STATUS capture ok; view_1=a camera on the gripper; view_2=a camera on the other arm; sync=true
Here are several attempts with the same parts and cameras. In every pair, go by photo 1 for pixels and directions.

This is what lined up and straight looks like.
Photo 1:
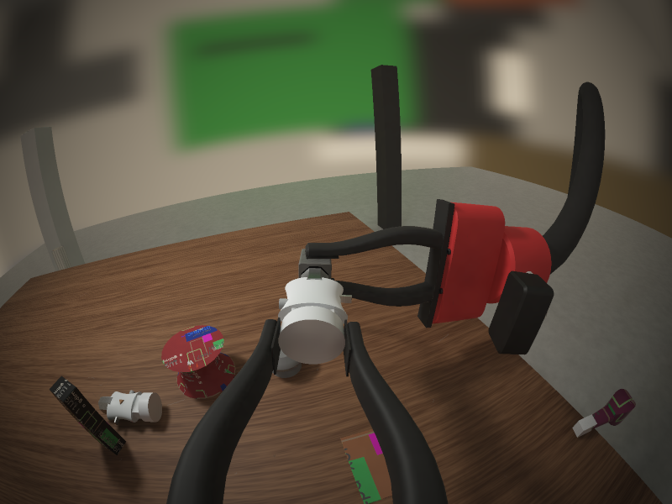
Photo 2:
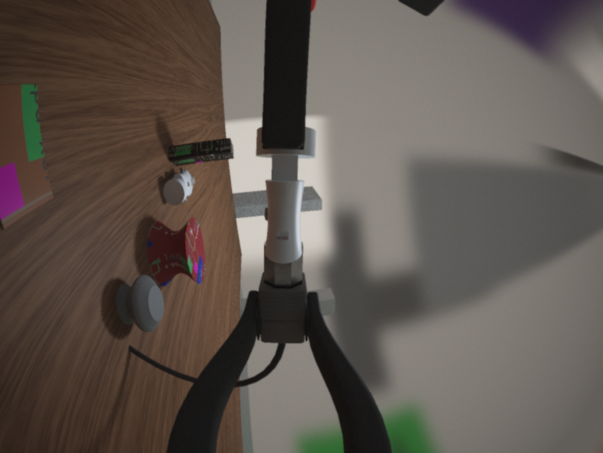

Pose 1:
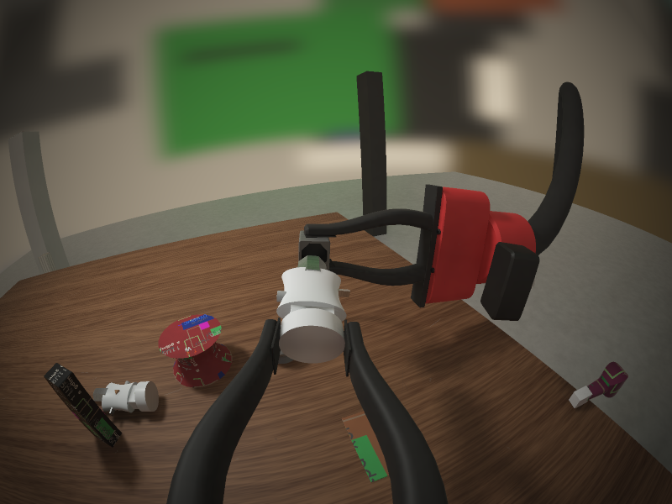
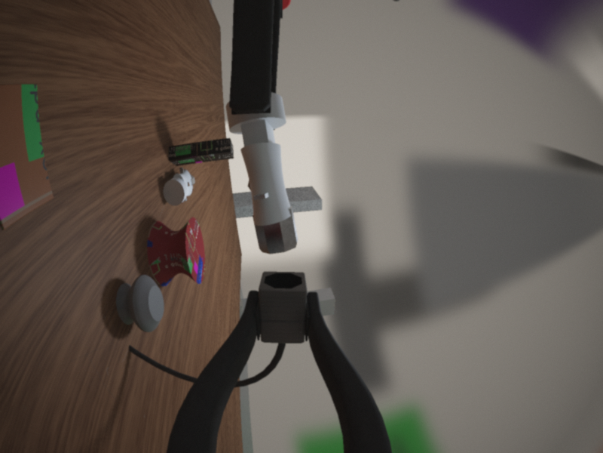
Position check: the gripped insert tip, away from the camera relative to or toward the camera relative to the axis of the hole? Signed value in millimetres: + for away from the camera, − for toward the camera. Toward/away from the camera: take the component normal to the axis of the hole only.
1.7
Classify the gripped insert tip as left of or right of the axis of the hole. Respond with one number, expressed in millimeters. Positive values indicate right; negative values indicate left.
-2.4

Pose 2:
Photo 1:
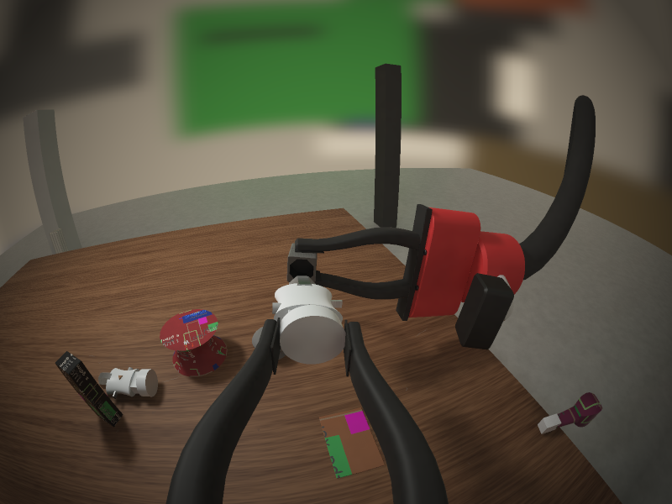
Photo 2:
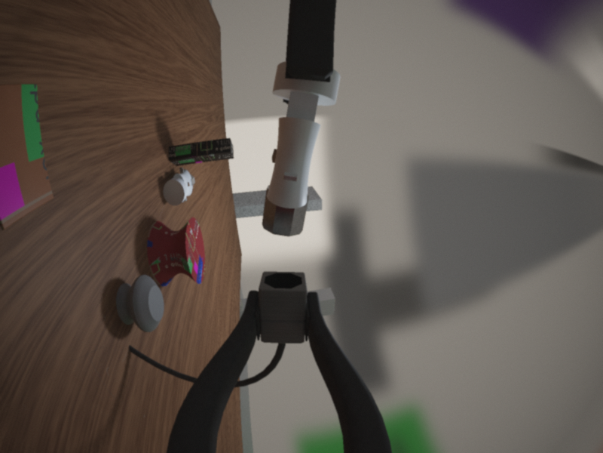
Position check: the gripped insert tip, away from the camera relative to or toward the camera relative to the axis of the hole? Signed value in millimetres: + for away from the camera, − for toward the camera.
0.7
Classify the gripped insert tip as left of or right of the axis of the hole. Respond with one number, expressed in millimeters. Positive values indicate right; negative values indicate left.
2.0

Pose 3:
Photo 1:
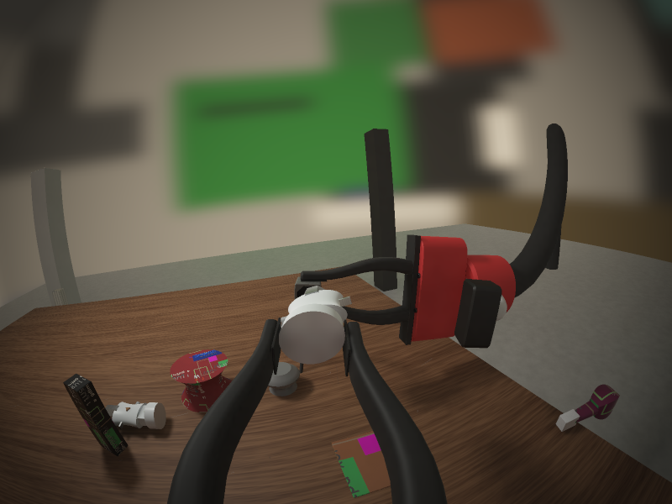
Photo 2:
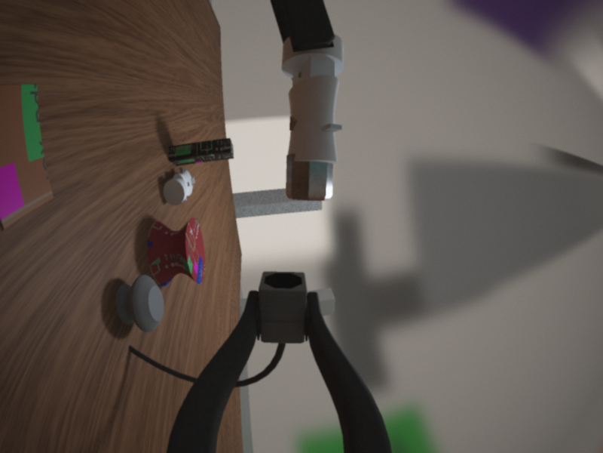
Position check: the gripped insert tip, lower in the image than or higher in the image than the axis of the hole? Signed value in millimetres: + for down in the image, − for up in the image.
-10.0
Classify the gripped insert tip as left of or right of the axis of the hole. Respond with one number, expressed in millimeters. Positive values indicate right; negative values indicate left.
7.8

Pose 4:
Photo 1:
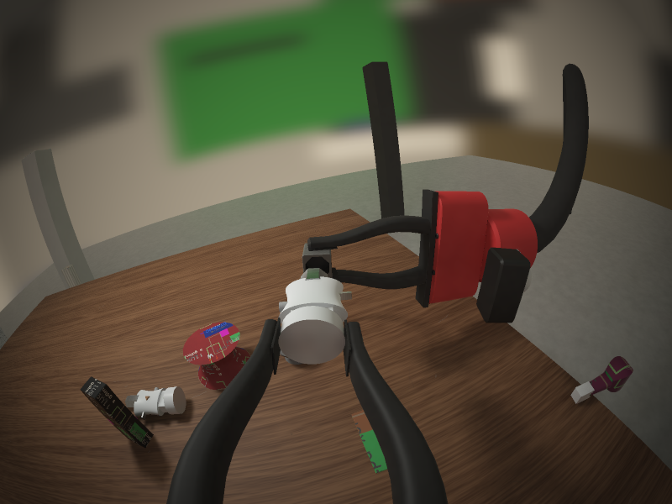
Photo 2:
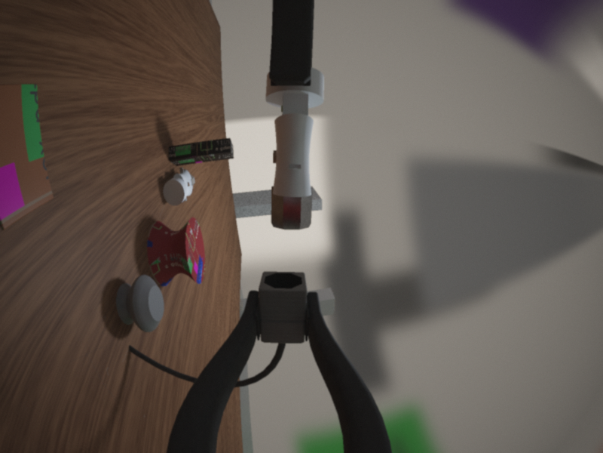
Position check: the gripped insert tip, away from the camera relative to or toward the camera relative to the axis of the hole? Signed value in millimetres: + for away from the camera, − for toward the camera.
-3.0
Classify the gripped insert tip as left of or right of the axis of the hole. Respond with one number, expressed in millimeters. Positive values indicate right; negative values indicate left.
-1.5

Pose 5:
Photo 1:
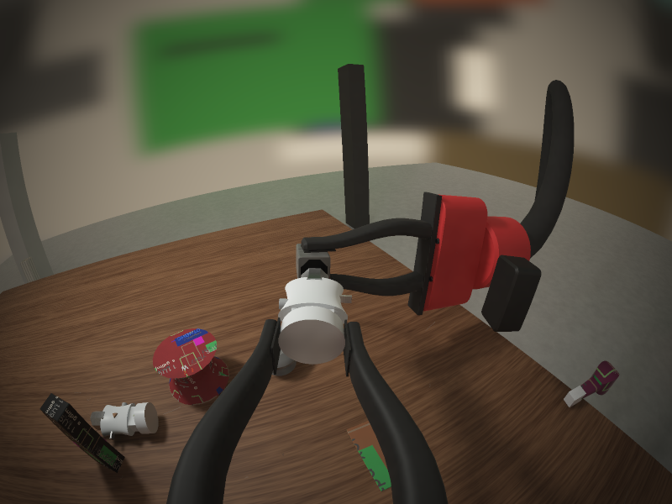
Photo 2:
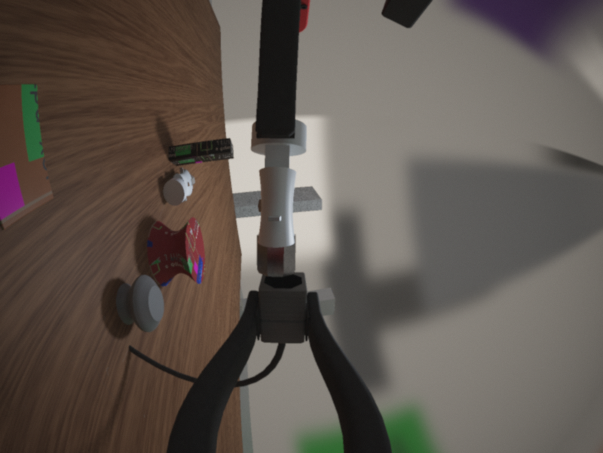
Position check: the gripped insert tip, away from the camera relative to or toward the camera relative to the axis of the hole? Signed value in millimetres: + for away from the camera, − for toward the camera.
3.3
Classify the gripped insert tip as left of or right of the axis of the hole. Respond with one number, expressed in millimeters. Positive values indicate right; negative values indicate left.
-0.8
